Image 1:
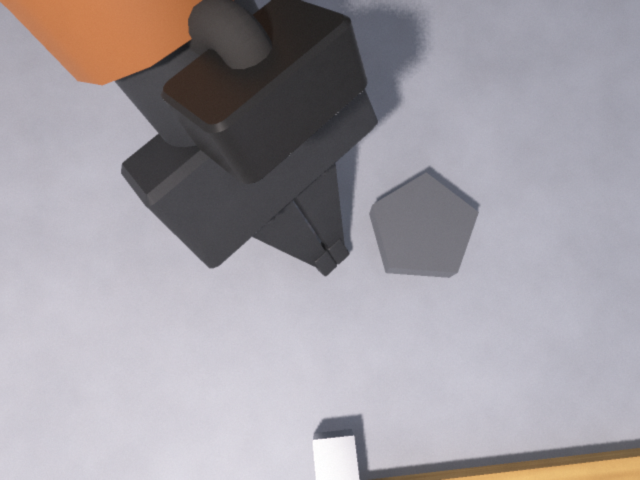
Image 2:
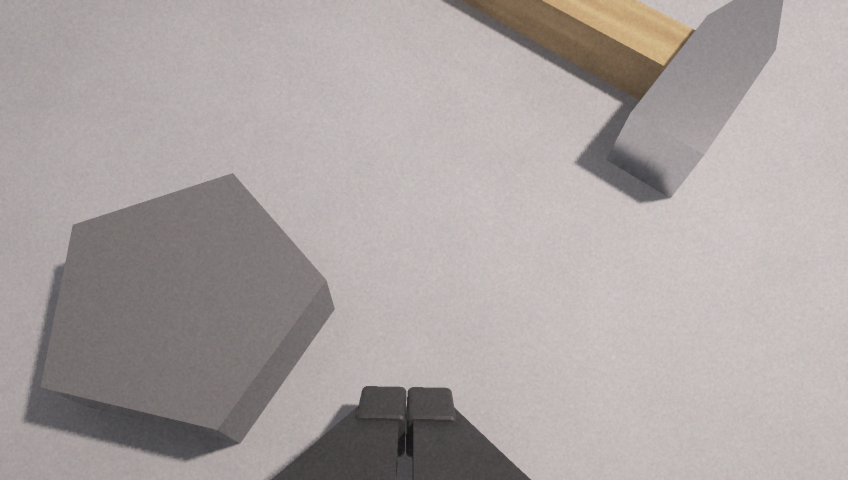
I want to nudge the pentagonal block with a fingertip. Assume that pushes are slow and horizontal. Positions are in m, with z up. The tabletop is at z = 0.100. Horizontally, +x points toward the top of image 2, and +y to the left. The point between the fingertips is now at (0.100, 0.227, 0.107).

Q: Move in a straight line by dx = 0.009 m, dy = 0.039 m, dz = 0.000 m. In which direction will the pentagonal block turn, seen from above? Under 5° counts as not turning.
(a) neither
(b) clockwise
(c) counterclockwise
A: b

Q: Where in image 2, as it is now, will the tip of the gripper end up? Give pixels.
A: (239, 365)

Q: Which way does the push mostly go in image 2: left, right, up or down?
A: left

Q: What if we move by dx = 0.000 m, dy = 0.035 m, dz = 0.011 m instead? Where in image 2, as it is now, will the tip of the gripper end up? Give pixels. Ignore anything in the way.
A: (240, 393)

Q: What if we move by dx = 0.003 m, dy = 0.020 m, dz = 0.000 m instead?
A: (317, 392)
